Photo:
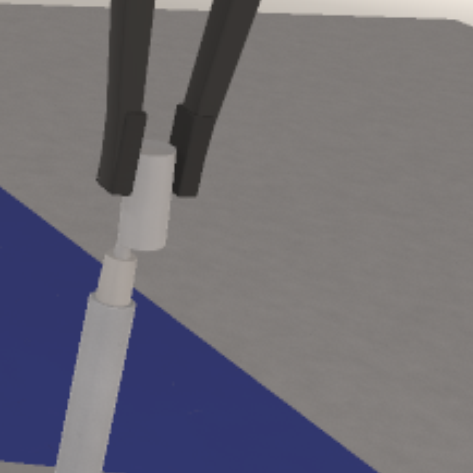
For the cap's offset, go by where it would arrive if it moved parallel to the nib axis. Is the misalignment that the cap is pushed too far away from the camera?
No

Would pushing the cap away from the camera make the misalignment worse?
No

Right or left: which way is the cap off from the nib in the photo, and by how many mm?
Right, 6 mm

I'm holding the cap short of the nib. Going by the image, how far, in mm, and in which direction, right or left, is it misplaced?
6 mm, right

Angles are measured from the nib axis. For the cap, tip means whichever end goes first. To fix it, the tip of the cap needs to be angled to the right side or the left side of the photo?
It needs to be angled to the left side.

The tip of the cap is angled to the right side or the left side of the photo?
It is angled to the right side.
